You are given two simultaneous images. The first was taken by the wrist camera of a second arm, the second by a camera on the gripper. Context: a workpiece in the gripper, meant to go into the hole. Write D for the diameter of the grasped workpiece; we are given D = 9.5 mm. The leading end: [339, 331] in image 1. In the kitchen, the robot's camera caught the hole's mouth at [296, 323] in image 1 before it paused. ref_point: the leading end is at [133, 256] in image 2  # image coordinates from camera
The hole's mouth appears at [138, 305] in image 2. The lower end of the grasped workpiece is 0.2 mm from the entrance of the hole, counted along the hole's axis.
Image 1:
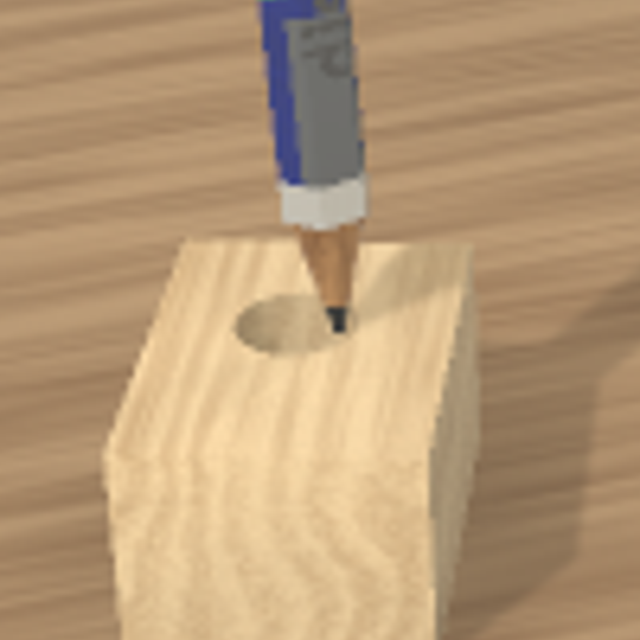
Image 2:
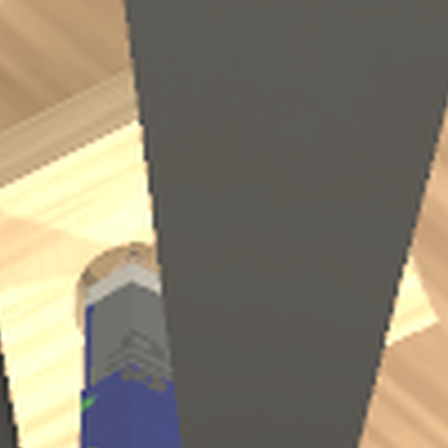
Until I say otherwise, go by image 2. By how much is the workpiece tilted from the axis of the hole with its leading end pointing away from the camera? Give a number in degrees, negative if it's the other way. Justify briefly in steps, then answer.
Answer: If it were straight, the workpiece would be seen about 18° from end-on
It's seen about 21° from end-on
Its tail end leans 21 - 18 = 3° further from the camera, so its leading end points nearer to the camera
Answer: -3
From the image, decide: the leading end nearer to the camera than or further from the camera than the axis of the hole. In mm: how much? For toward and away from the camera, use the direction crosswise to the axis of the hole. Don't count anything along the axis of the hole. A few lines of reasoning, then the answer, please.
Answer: Image 2: leading end at [133, 256], hole at [138, 305]
Image 1: leading end at [339, 331], hole at [296, 323]
Let g be the gap along the axis, d the offset away from image 2's camera, and s the offset to the right in image 2
s ≈ -0.5 mm
In image 2 it looks -4.6 mm out along the axis: 0.33 g + 0.94 d = -4.6
In image 1 it looks -1.2 mm out along the axis: 0.87 g + 0.31 d - 0.39 s = -1.2
Solving: g = 0.2 mm, d = -4.9 mm
Answer: 4.9 mm nearer
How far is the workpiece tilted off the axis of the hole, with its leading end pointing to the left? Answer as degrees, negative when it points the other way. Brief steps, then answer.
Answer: Leading end at [133, 256]
30 mm back along its center line: [133, 383]
If it were straight, that would be at [131, 367]
The difference has a component of 2.1 px to the right
At about 12.01 px/mm, that's 2.1 / 12.01 = 0.2 mm
Its tail end leans asin(0.2 / 30) = 0° that way
Answer: 0
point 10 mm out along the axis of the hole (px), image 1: [291, 237]
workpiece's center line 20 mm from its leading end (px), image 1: [320, 154]
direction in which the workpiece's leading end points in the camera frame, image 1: [0.06, 0.91, 0.41]
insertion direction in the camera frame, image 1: [0.01, 0.90, 0.43]
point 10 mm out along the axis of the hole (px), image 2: [138, 340]
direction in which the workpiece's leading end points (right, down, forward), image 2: [-0.02, -0.39, 0.92]
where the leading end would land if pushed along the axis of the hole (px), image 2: [133, 256]
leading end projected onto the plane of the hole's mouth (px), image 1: [339, 333]
